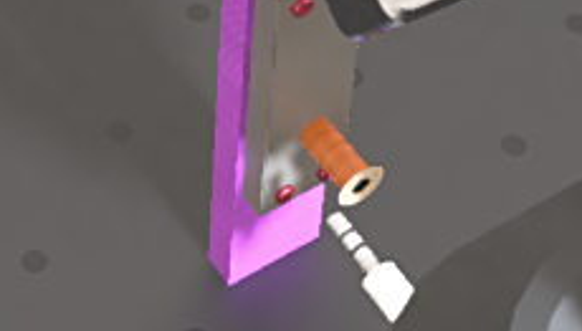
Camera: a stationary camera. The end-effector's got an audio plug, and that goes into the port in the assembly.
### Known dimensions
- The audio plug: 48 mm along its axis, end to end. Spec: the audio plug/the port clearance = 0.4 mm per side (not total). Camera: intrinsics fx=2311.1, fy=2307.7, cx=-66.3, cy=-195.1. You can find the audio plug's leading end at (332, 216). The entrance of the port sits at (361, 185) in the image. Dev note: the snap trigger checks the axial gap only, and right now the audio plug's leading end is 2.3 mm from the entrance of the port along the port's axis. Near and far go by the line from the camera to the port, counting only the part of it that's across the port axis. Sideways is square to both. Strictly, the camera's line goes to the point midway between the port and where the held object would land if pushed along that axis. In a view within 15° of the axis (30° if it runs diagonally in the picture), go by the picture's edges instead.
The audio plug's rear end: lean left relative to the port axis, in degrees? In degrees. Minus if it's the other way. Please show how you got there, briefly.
Tip at (332, 216)
10 mm back along its center line: (364, 258)
If it were straight, that would be at (365, 255)
The difference has a component of 1.8 px left
At about 5.42 px/mm, that's 1.8 / 5.42 = 0.3 mm
Its rear end leans asin(0.3 / 10) = 2° that way, so its tip points right
Answer: 2

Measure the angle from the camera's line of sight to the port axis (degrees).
66°

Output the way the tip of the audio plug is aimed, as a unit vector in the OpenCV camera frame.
[-0.50, -0.67, 0.55]

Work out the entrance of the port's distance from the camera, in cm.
44.8 cm

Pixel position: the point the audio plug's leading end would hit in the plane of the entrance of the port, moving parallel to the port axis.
(325, 207)

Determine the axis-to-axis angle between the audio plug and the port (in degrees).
5°
